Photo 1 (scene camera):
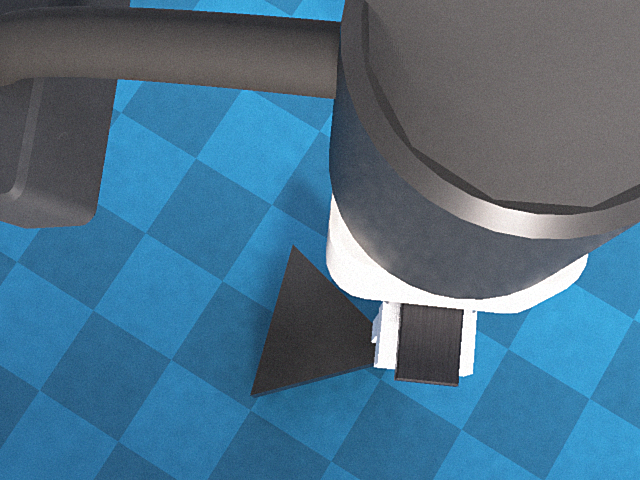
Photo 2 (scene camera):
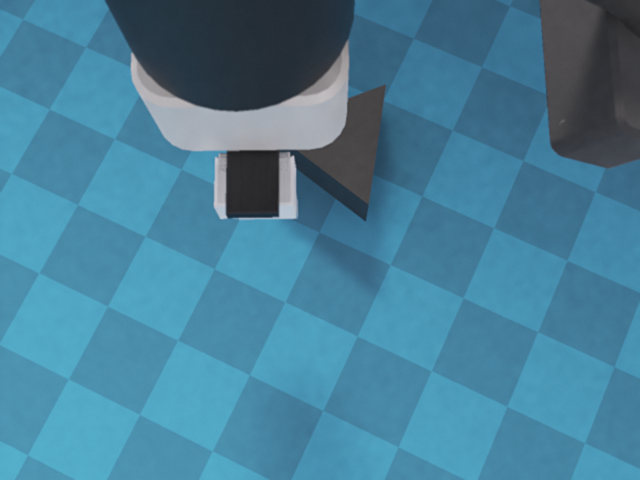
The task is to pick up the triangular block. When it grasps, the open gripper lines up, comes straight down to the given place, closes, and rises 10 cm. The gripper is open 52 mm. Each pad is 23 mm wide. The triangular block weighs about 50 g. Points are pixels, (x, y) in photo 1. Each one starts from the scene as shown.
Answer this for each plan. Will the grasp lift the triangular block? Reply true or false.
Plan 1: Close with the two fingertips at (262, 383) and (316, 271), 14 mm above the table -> false
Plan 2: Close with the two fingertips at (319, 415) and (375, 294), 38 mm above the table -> false
